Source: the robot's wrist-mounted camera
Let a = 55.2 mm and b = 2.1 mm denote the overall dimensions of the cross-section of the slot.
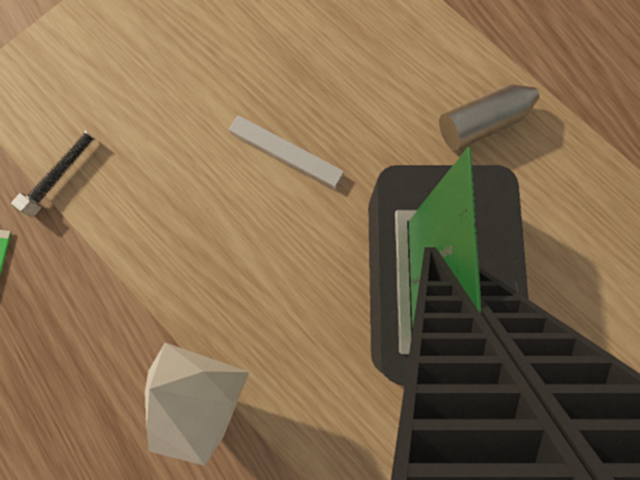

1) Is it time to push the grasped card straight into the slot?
Yes. It's lined up and straight, so guide it straight in.

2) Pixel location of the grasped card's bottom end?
(411, 279)

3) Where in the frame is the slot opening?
(411, 279)

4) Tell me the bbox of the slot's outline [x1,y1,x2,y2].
[406, 221, 415, 341]

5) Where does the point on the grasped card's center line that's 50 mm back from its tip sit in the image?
(440, 264)

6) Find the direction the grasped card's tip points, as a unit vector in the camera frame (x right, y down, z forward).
[0.00, 0.18, 0.98]

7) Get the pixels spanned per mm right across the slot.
2.2

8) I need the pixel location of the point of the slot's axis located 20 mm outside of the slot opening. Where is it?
(420, 274)

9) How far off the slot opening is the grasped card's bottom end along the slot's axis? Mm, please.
Unclear from nearly end-on: probably 0 to 11 mm. A side view would settle it.

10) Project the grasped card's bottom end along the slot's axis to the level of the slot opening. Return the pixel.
(411, 279)

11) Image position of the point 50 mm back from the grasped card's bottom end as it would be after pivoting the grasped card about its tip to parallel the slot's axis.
(440, 264)
